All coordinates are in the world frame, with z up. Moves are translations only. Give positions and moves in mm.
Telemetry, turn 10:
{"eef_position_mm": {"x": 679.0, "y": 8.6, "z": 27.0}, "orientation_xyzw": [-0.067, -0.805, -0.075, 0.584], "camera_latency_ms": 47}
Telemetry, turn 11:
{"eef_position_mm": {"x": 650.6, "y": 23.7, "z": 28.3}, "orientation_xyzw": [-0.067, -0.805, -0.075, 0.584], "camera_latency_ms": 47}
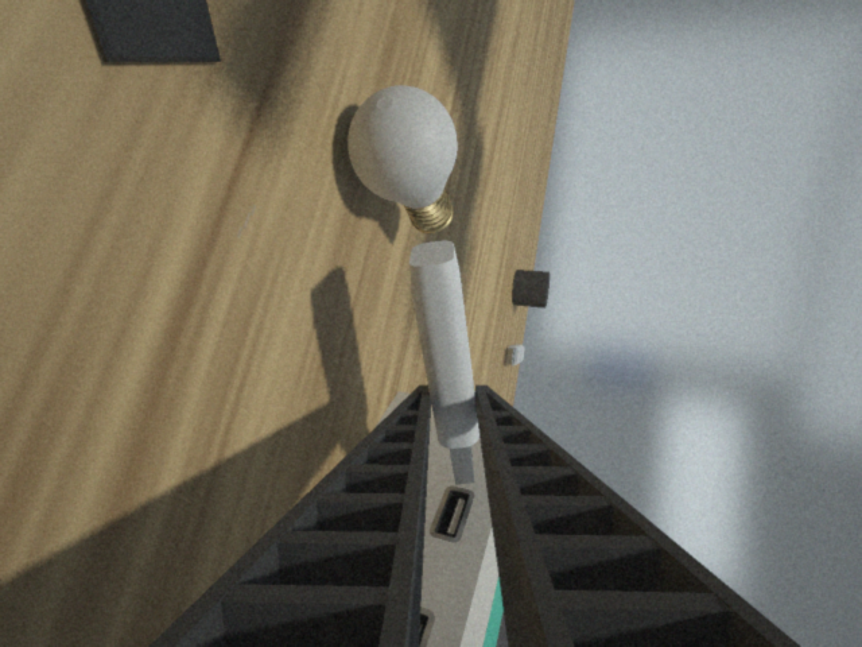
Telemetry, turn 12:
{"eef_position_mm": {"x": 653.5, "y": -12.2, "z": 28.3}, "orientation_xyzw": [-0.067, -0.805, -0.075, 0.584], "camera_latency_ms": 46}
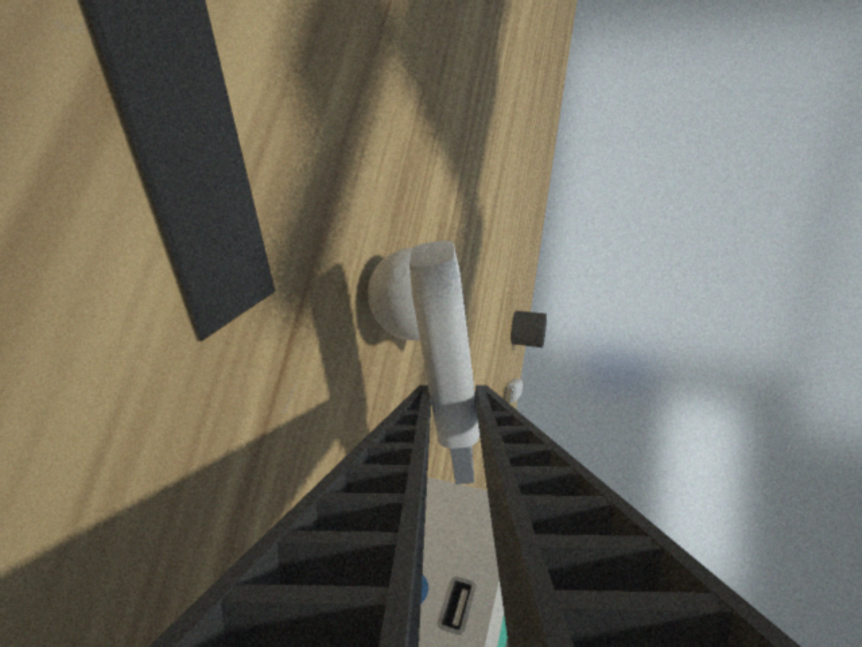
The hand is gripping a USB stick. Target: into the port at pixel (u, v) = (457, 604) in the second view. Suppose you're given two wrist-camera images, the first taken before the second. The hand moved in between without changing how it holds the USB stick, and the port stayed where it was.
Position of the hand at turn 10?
{"x": 679.0, "y": 8.6, "z": 27.0}

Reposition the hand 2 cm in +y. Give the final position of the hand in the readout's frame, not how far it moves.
{"x": 653.5, "y": 7.8, "z": 28.3}
